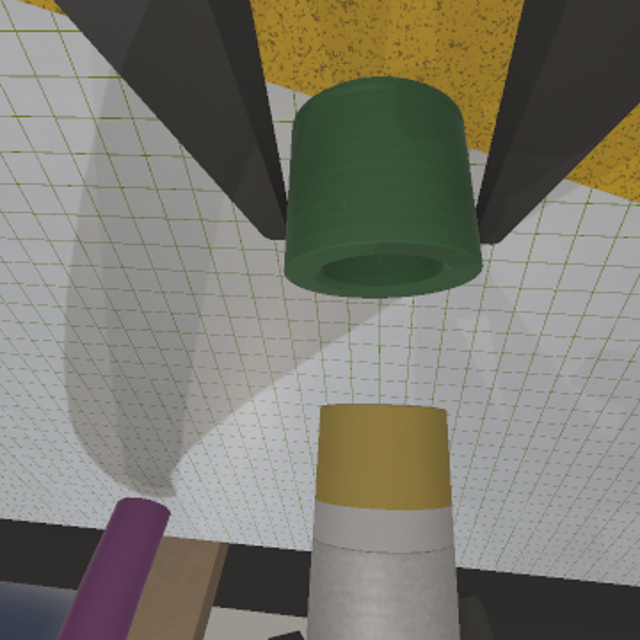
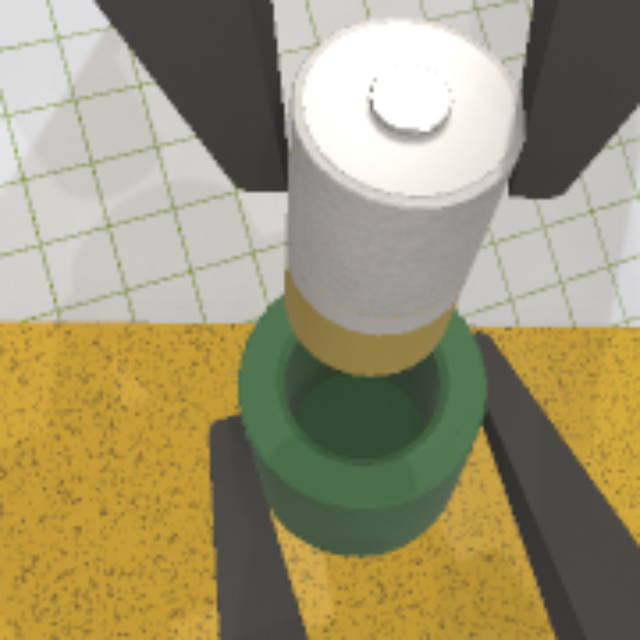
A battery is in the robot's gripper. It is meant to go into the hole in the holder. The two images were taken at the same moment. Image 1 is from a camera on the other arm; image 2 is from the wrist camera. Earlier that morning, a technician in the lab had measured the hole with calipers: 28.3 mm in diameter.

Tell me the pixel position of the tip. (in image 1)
[382, 407]
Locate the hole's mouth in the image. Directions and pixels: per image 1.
[382, 276]
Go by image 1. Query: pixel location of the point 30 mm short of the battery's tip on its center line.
[382, 592]
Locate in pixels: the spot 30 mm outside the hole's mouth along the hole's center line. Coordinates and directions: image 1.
[387, 421]
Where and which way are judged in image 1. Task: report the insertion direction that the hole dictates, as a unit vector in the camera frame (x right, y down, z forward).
[-0.01, -0.91, 0.41]
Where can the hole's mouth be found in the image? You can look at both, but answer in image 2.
[362, 376]
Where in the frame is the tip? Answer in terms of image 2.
[368, 295]
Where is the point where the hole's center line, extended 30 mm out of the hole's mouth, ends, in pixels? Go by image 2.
[368, 302]
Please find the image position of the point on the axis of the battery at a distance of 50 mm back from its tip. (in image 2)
[409, 103]
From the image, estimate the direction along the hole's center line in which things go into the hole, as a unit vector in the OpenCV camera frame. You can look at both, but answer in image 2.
[-0.02, 0.59, 0.81]
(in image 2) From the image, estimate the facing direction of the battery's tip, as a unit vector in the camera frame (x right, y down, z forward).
[-0.08, 0.56, 0.82]
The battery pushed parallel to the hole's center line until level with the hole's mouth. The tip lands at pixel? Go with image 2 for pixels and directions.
[362, 364]
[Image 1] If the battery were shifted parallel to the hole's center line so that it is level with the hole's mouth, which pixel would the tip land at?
[378, 278]
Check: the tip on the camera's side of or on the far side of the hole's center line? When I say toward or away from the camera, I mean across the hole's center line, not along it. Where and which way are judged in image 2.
far side
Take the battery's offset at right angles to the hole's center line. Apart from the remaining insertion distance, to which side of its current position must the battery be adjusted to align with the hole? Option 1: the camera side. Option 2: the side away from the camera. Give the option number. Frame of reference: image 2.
1
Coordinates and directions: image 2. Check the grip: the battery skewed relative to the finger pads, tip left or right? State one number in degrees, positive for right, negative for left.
-6
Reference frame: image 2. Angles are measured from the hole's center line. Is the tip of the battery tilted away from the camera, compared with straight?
Yes
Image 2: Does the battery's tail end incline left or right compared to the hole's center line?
right
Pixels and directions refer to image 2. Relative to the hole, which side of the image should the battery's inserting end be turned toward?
Right
